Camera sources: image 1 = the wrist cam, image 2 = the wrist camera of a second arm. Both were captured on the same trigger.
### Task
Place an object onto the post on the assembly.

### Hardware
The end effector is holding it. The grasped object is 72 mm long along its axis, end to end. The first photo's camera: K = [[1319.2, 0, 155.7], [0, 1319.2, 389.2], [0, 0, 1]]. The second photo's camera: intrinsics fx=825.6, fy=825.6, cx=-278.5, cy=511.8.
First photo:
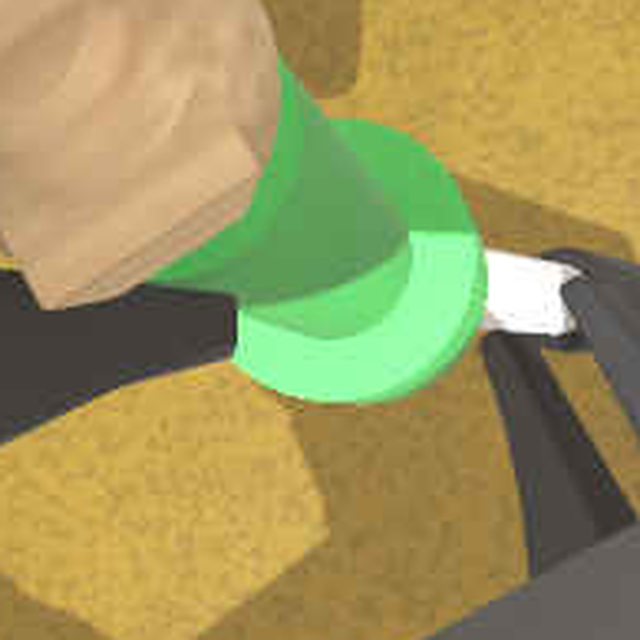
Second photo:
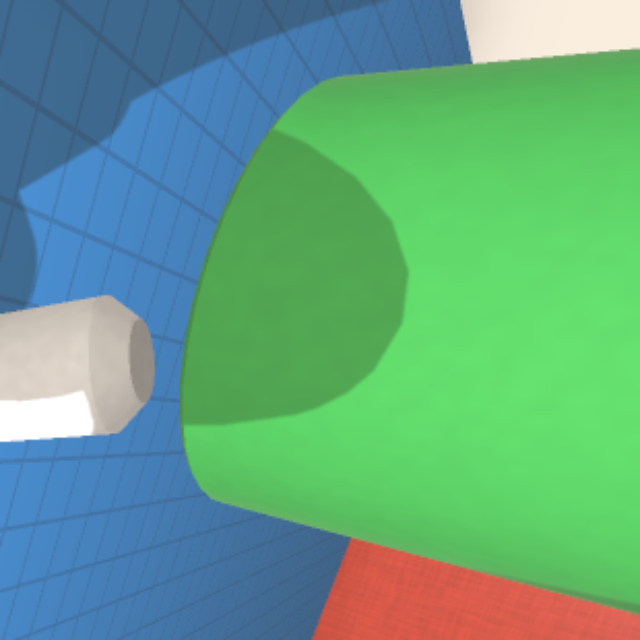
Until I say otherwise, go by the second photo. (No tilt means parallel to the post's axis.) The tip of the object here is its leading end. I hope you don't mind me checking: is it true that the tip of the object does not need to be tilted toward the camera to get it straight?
No
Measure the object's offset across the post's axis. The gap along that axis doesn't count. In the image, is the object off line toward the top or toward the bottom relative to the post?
Toward the top
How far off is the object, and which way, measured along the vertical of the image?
1.7 mm toward the top
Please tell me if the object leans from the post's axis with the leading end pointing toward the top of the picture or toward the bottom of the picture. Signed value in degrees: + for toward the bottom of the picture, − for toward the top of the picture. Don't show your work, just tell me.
-16
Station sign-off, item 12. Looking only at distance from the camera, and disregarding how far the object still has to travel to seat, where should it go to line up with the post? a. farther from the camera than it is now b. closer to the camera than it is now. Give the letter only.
b
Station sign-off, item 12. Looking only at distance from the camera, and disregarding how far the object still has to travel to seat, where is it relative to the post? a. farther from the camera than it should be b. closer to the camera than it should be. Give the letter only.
a
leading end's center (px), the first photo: (365, 284)
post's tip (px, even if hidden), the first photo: (418, 280)
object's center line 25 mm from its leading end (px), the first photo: (309, 244)
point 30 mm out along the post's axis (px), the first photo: (211, 251)
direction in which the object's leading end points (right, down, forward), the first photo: [0.29, 0.02, 0.96]
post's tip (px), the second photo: (142, 360)
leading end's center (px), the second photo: (285, 306)
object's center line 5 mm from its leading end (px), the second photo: (418, 318)
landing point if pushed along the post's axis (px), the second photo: (143, 327)
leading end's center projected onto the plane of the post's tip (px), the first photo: (400, 288)
